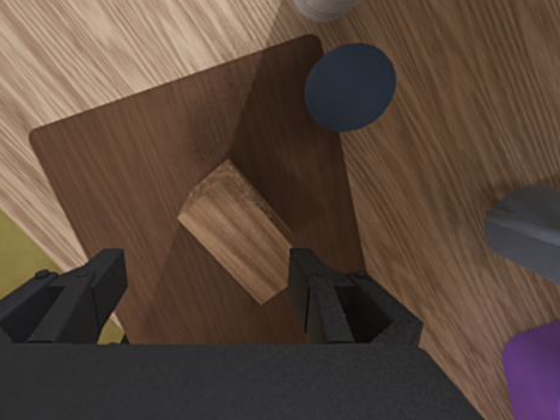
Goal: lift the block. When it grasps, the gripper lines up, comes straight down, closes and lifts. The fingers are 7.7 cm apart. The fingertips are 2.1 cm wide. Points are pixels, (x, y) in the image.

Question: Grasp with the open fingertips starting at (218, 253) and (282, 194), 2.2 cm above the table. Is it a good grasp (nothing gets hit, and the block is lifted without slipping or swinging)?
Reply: Yes
